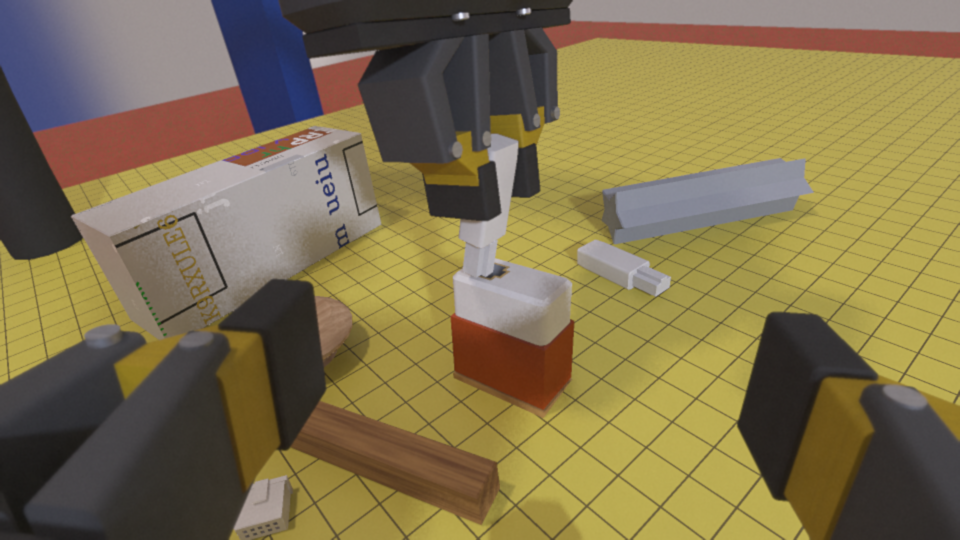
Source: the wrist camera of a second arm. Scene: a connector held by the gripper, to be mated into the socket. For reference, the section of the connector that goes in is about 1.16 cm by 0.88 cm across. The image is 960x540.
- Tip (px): (478, 269)
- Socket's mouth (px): (491, 270)
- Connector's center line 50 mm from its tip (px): (493, 148)
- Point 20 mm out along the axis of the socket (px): (490, 225)
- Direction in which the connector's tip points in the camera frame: [-0.11, 0.83, 0.55]
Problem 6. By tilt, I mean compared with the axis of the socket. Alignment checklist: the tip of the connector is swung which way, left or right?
left
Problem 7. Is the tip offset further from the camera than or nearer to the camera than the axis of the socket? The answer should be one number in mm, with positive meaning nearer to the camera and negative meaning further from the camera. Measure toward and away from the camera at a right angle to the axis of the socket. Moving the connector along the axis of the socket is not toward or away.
4
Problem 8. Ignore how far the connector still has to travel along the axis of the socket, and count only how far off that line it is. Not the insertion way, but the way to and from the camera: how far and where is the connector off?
4 mm too close to the camera
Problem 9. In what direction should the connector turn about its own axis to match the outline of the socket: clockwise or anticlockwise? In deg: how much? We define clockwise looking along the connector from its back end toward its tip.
0 deg
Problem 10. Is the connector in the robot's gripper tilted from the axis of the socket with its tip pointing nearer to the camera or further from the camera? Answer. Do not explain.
Further
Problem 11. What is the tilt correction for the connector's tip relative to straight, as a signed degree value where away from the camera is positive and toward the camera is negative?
-6°
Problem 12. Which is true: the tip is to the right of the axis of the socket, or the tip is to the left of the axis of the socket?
Left
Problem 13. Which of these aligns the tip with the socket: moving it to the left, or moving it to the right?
Right
